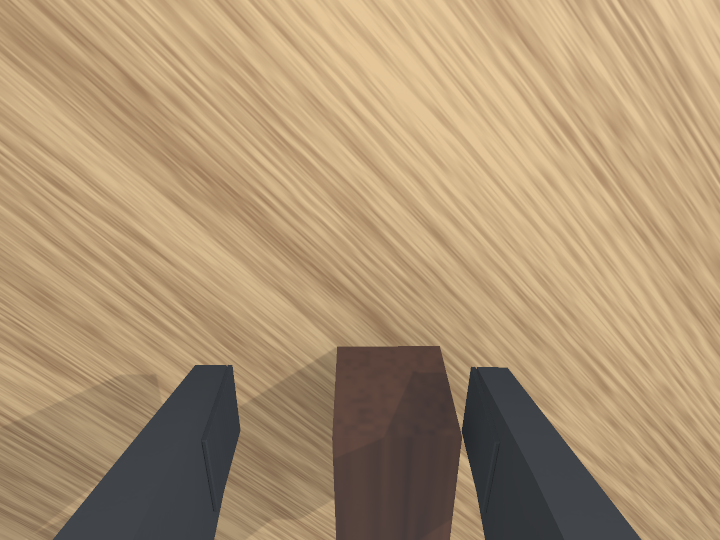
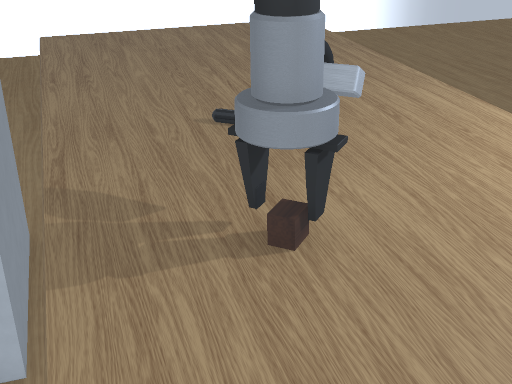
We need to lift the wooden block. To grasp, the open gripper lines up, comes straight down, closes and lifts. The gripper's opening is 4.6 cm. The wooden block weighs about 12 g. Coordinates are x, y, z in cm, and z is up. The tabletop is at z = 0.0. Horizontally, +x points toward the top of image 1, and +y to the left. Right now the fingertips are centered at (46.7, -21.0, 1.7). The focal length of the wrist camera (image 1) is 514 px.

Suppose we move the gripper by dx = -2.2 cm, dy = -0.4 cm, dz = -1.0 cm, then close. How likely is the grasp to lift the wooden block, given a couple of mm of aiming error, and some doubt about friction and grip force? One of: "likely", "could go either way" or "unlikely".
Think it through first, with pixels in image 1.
Open fingertips: (274, 442) and (467, 444)
Their height above the table: 0.8 cm
Way in: clear.
The fingers overlap it by 2.0 cm from their tips.
Width at the pads: 2.3 cm
Once gripped, the pads press on it head-on.
Weight: about 12 g
Center of mass: (390, 440), 1.0 cm horizontally from the middle of where it's gripped
The pads can hold that.
Answer: likely

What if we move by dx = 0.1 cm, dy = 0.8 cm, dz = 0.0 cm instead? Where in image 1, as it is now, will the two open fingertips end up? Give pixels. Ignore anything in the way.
(197, 394) and (427, 396)

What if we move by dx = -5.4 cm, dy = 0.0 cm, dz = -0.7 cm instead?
(265, 538) and (441, 539)
